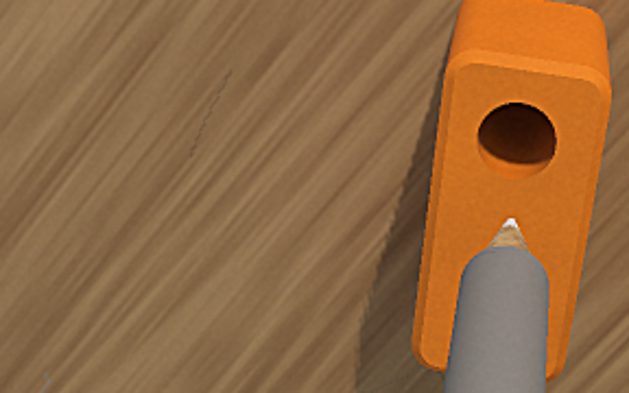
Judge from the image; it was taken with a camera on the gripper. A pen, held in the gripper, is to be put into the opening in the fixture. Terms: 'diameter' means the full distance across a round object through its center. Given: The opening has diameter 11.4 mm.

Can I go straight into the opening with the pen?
Yes. It's lined up and straight, so guide it straight in.
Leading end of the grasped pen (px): [511, 221]
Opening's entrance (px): [516, 141]
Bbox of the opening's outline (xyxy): [476, 102, 556, 179]
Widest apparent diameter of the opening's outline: 80 px
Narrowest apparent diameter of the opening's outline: 76 px
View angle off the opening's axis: 19°
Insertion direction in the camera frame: [0.00, -0.49, 0.87]
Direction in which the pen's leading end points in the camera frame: [0.01, -0.49, 0.87]
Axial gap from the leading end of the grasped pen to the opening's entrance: 31 mm
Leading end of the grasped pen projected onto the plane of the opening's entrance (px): [516, 139]
